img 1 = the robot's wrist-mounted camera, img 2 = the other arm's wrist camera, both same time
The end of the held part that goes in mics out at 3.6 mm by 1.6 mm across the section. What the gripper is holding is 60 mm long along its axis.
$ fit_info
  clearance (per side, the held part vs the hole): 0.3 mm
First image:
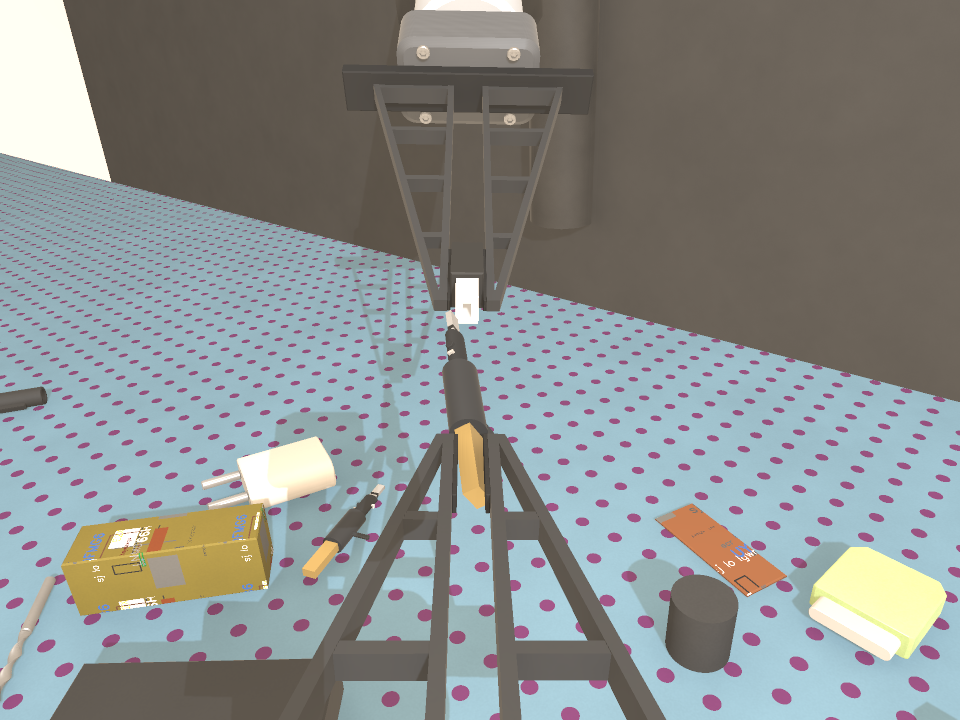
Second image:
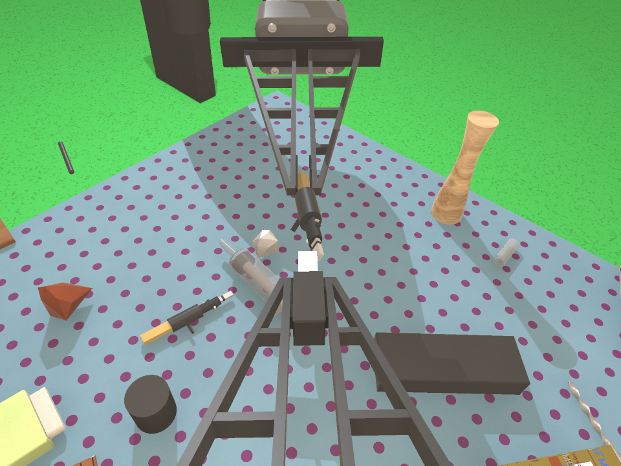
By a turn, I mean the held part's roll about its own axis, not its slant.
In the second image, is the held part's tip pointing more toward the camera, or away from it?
toward
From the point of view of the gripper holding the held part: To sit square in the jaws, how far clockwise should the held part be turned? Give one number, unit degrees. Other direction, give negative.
30
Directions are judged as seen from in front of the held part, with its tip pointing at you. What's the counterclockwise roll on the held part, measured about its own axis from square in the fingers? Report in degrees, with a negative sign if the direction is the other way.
-30
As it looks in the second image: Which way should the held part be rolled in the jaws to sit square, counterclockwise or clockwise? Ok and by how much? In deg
counterclockwise, 30°
